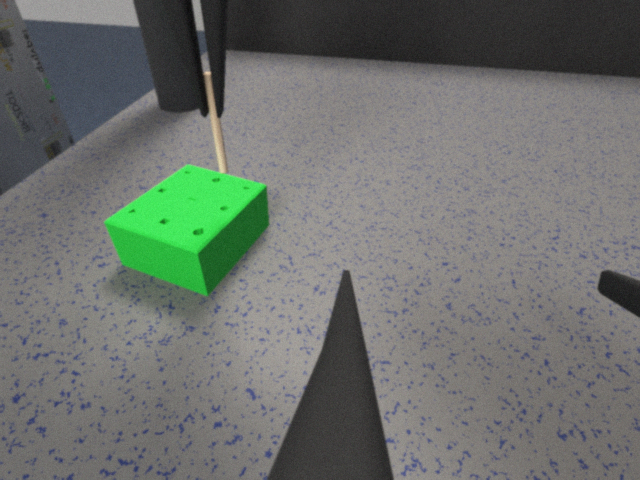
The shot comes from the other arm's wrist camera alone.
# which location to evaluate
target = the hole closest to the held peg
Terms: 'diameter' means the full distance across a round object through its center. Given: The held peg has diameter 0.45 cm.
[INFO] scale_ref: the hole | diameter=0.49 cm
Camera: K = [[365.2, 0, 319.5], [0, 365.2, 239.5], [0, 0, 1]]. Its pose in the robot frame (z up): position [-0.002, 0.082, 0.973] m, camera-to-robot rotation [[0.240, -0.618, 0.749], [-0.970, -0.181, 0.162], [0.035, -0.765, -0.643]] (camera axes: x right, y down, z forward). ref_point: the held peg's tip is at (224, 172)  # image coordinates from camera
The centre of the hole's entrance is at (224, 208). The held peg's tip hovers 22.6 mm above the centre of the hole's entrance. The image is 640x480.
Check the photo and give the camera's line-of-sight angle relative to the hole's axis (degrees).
56 degrees

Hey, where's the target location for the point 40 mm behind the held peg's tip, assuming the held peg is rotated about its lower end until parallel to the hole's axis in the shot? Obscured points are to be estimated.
(212, 95)

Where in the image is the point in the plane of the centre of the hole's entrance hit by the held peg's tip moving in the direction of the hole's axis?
(229, 207)

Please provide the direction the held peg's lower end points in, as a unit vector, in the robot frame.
[-0.09, -0.06, -0.99]

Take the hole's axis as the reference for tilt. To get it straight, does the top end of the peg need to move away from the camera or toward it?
Toward

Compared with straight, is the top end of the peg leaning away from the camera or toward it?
Away

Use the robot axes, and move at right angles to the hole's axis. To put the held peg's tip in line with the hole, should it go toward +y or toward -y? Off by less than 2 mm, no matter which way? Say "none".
+y

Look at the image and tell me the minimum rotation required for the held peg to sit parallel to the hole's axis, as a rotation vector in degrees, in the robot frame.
[3, -5, 0]
